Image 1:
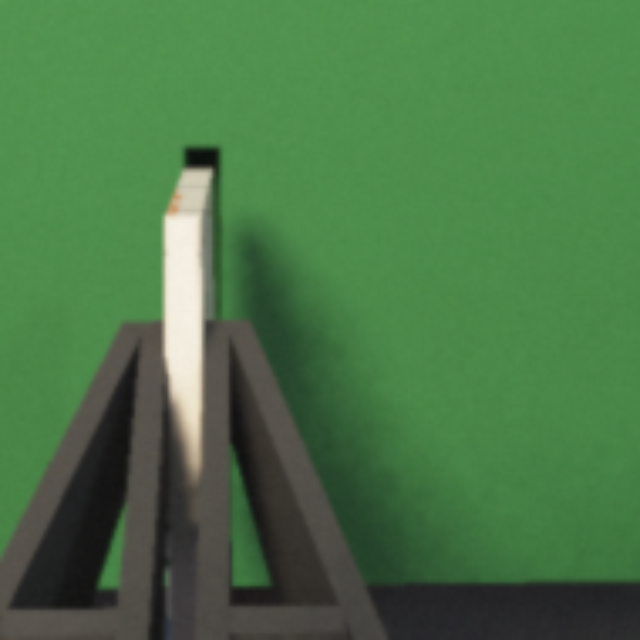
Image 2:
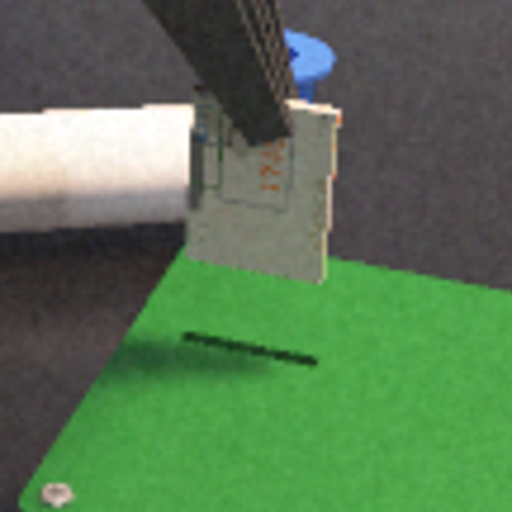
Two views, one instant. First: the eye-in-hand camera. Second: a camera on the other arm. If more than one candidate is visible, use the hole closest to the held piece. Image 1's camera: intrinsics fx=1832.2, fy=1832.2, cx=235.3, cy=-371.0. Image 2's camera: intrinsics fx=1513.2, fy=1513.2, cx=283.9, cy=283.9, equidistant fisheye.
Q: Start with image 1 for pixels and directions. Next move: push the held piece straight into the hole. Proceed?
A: Yes. It's lined up and straight, so slide it straight in.
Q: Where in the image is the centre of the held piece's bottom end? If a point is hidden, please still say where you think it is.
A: (199, 336)
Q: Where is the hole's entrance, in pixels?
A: (203, 301)
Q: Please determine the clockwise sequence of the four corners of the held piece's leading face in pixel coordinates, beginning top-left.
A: (184, 169), (212, 169), (215, 509), (186, 509)
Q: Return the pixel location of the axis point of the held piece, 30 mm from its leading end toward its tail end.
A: (185, 428)
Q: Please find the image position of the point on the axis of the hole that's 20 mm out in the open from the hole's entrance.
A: (198, 345)
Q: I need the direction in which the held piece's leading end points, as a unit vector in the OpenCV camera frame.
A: [0.01, 0.20, 0.98]
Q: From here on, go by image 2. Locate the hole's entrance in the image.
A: (249, 348)
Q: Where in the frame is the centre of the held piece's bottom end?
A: (254, 269)
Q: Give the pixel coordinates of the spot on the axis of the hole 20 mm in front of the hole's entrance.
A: (255, 251)
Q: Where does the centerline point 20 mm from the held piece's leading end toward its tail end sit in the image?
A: (260, 165)
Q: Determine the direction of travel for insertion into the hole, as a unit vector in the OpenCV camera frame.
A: [-0.06, 0.85, 0.52]
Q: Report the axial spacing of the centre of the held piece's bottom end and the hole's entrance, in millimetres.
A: 16.4 mm
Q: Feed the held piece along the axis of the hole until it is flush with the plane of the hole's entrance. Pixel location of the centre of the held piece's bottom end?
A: (249, 348)
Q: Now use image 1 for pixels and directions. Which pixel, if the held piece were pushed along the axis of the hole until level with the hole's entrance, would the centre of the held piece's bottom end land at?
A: (203, 300)
